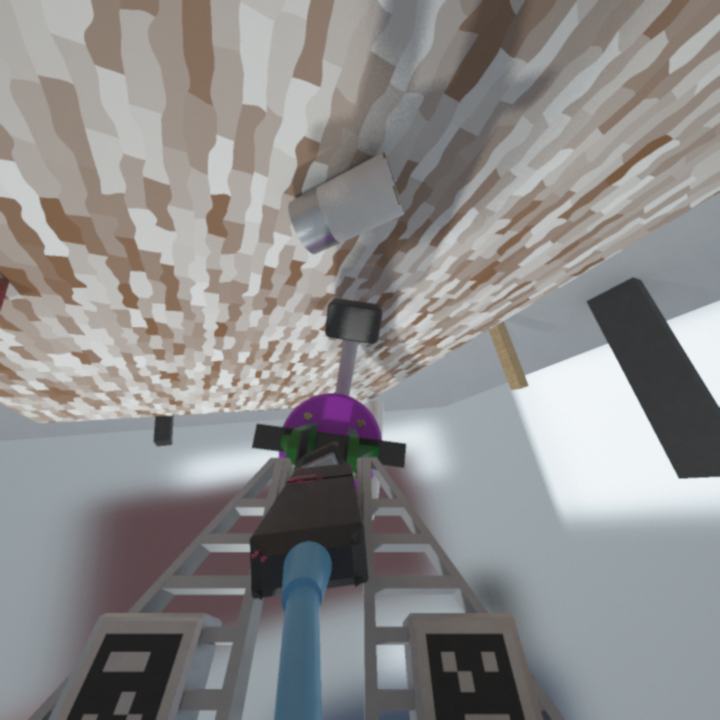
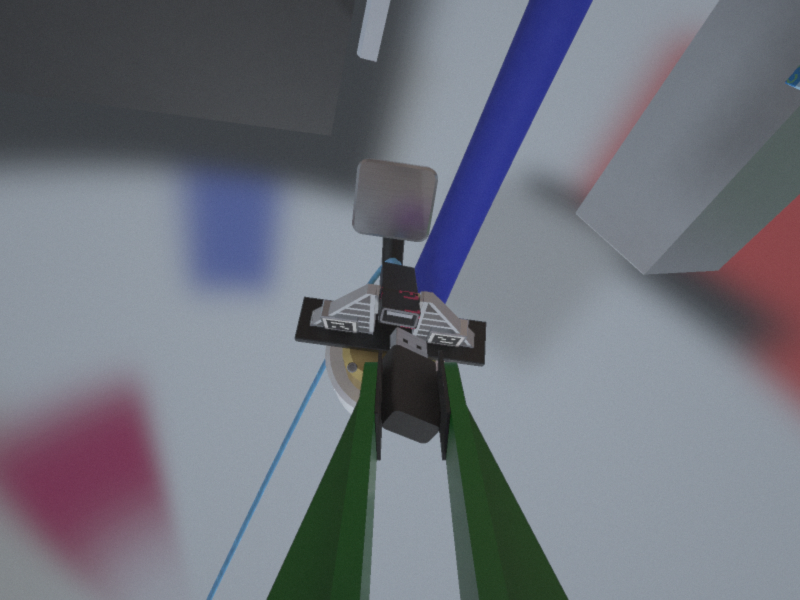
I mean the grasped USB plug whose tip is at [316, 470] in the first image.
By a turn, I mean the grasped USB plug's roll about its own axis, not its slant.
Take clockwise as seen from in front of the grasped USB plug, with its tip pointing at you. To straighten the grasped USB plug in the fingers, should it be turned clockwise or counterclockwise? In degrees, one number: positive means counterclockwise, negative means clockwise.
-31

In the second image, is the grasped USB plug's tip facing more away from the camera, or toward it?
Away
